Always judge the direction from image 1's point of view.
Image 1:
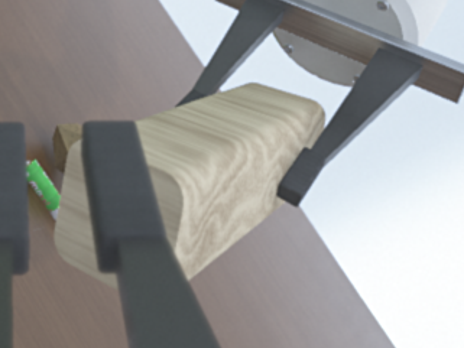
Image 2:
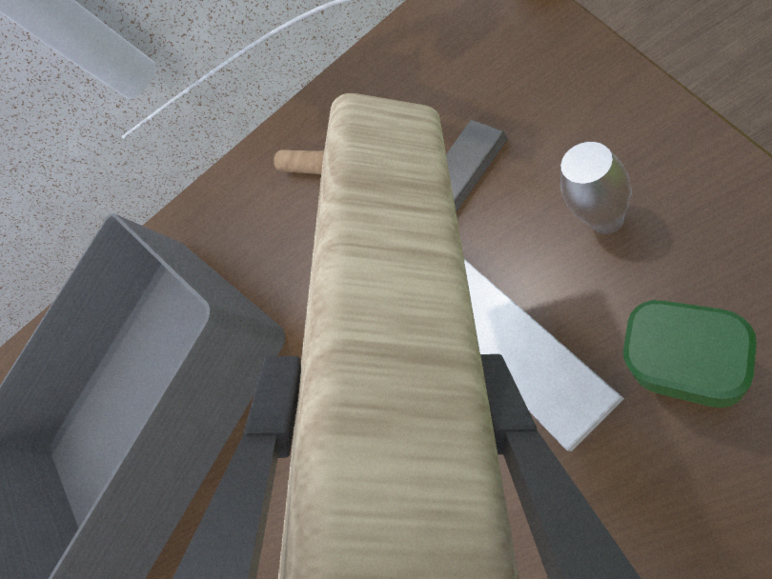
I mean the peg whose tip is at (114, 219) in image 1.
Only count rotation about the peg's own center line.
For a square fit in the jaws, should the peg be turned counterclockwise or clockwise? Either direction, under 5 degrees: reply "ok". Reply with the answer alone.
clockwise
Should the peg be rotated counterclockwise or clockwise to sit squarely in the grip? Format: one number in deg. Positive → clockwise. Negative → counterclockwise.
+10
